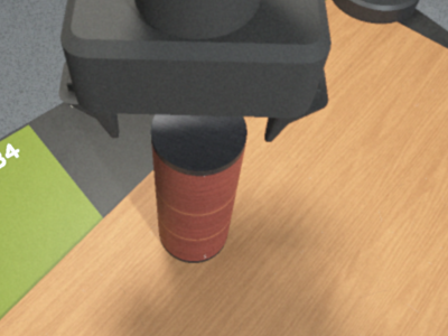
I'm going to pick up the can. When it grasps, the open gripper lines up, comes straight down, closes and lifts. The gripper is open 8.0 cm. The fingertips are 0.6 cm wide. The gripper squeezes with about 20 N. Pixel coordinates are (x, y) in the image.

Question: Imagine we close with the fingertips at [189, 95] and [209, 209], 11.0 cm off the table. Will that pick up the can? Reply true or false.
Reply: true
